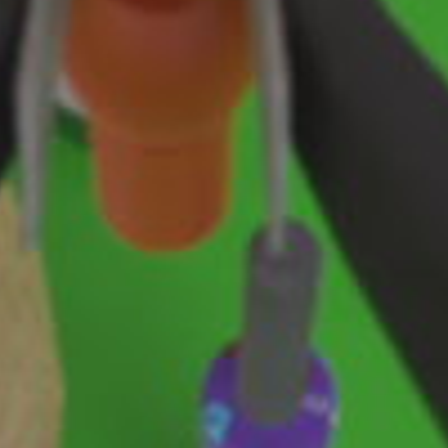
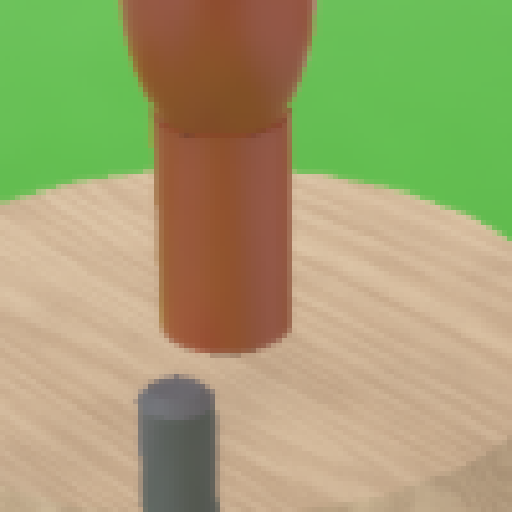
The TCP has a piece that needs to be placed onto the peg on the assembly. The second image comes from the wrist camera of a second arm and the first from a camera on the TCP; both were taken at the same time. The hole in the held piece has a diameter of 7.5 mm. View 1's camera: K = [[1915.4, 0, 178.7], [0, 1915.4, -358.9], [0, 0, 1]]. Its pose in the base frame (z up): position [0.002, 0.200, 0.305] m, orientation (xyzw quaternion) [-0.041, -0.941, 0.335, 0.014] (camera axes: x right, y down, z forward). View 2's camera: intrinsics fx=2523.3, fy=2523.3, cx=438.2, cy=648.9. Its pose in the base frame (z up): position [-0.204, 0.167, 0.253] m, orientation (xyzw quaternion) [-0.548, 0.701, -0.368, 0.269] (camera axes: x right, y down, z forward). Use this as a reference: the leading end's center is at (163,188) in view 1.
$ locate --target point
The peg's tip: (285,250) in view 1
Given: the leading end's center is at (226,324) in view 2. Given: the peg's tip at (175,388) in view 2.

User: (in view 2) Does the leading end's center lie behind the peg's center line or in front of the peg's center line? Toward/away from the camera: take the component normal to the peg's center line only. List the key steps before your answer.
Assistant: View 2: leading end at (226,324), peg at (175,388)
View 1: leading end at (163,188), peg at (285,250)
Let g be the gap along the axis, d the offset away from view 2's camera, and s the offset to the right in view 2
s ≈ 4.7 mm
In view 2 it looks 5.6 mm out along the axis: 0.87 g + 0.5 d - 0.01 s = 5.6
In view 1 it looks -11.3 mm across the axis (right is positive): -1.0 d - 0.06 s = -11.3
Solving: g = 0.2 mm, d = 11.0 mm
Answer: Behind
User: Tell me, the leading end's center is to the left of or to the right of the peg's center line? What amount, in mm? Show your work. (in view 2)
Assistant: Leading end at (226,324), peg at (175,388)
Gap along the axis ≈ 0.2 mm
Pushed straight on, it lands at (226,326)
Its miss has a component of 52.6 px to the right
Scale that way ≈ 11.26 px/mm
Offset = 52.6 / 11.26 = 4.7 mm
Answer: Right, 4.7 mm
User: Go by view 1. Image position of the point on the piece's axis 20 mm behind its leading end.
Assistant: (161,87)
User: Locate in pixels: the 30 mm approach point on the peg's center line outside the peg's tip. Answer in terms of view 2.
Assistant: (162,62)
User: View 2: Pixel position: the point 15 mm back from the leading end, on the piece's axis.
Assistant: (222,172)
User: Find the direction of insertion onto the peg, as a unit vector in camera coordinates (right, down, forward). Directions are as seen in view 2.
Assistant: [-0.03, 0.81, 0.58]
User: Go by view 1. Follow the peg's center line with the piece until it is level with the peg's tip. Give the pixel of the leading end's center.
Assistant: (163,189)
